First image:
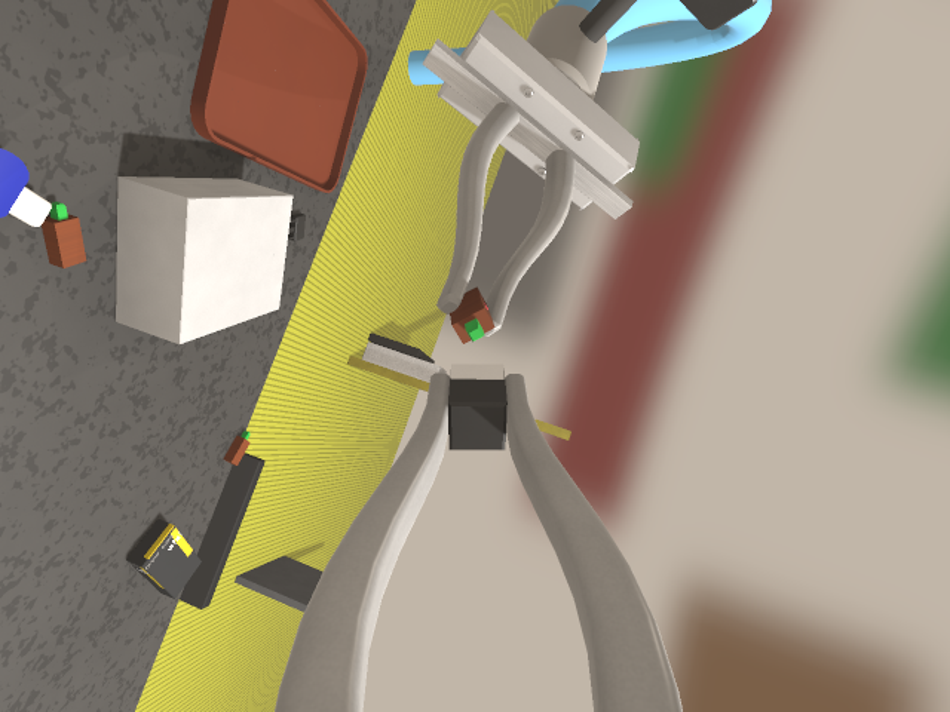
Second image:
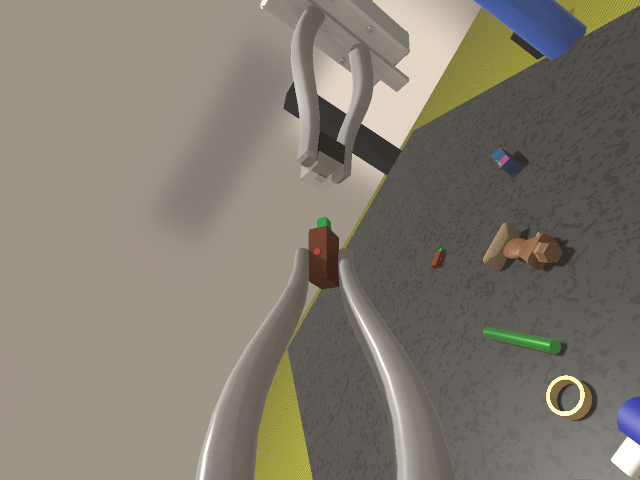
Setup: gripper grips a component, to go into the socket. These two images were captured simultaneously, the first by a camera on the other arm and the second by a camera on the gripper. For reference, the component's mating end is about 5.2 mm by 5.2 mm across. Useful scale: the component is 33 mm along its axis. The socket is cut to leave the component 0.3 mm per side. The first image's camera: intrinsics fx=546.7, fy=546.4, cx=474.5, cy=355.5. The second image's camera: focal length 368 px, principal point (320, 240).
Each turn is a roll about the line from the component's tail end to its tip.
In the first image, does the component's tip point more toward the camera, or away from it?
toward

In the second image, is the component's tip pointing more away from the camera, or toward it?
away

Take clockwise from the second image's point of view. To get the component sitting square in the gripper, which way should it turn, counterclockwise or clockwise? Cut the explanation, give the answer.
clockwise
